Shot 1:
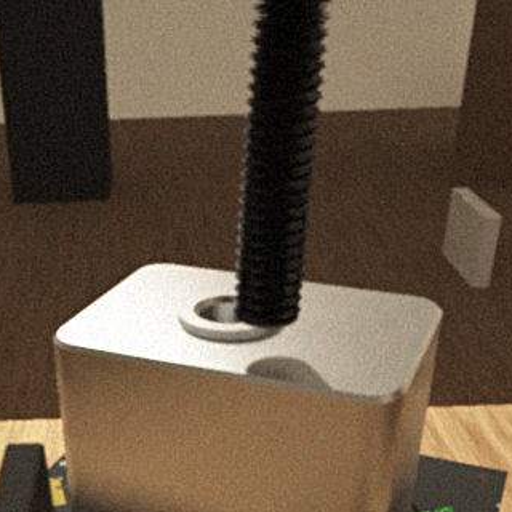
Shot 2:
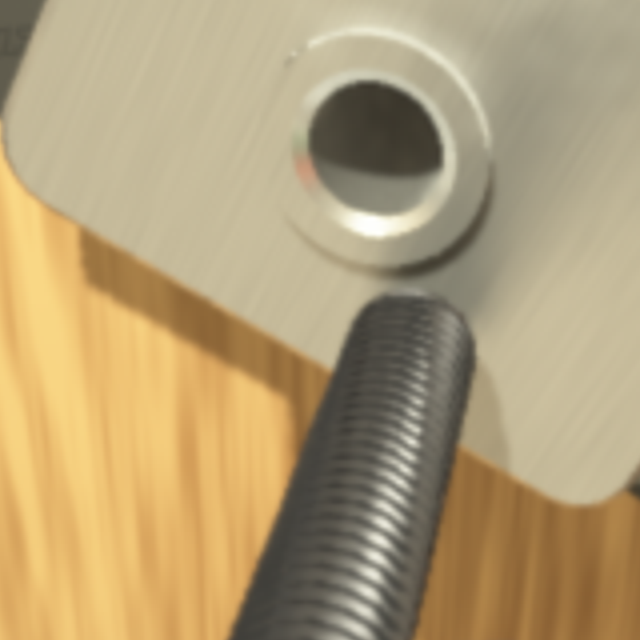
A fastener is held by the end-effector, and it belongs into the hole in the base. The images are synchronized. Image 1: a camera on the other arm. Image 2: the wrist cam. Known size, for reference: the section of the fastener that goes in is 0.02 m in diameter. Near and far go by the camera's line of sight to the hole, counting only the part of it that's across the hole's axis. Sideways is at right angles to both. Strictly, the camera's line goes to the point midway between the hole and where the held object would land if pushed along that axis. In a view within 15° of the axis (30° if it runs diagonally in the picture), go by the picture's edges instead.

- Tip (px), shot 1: (265, 316)
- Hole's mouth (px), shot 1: (229, 309)
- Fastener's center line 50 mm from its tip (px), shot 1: (280, 138)
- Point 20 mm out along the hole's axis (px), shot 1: (230, 248)
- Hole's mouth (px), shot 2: (373, 154)
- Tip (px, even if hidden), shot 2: (413, 346)
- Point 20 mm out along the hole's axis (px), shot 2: (346, 200)
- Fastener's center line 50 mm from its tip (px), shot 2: (364, 507)
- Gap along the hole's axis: 8 mm
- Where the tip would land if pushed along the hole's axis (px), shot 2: (422, 325)
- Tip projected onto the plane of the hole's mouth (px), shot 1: (264, 341)
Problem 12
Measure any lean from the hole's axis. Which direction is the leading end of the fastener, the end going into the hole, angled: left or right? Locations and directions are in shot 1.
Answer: left
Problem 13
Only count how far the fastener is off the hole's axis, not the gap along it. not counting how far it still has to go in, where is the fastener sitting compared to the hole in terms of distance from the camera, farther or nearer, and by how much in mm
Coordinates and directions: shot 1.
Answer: nearer, 25 mm
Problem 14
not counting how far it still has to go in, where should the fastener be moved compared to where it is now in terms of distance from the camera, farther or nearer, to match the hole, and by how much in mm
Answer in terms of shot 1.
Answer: farther, 25 mm
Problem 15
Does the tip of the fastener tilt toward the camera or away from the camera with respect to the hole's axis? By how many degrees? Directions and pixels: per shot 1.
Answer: Toward, 1 degree
